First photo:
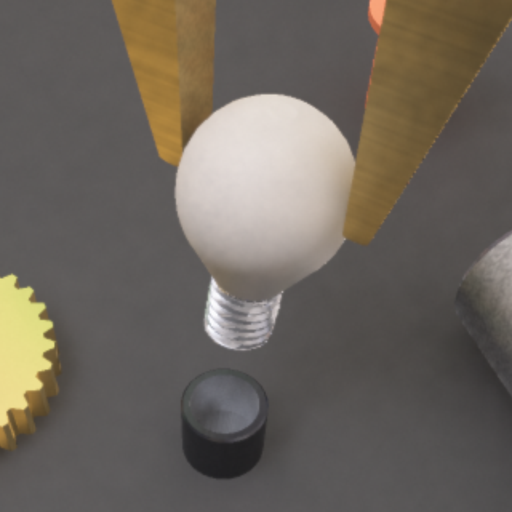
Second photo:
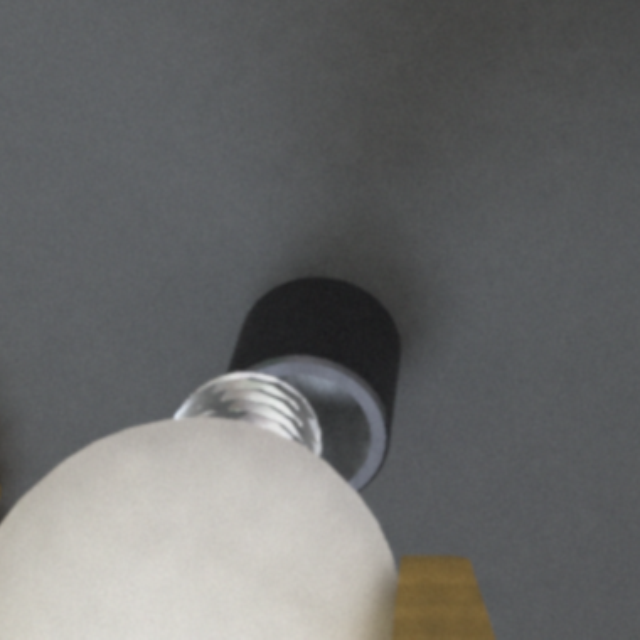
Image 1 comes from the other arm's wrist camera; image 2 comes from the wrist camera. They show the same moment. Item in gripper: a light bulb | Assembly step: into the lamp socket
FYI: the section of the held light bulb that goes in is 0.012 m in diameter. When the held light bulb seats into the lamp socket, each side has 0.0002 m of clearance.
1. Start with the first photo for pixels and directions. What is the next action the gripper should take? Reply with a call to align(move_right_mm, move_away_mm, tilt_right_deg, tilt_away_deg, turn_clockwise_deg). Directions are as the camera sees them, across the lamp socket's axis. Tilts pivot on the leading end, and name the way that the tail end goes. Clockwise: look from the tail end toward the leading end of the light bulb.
align(-1.6, -8.0, -6, -7, 0)
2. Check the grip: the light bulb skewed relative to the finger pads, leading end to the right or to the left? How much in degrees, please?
2° left
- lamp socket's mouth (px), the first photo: (224, 403)
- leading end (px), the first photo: (237, 328)
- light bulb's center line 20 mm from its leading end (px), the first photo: (257, 234)
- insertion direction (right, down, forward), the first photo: [-0.02, 0.49, 0.87]
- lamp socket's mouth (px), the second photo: (300, 436)
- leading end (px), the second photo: (247, 439)
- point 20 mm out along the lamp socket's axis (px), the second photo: (263, 597)
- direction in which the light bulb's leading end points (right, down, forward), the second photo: [-0.04, -0.15, 0.99]
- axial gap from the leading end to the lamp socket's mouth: 11.5 mm
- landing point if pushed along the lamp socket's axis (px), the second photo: (270, 358)
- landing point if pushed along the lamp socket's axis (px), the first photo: (235, 367)
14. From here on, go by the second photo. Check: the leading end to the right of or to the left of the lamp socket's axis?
left
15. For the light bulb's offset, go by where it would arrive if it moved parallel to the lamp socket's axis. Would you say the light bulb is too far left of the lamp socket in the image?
Yes
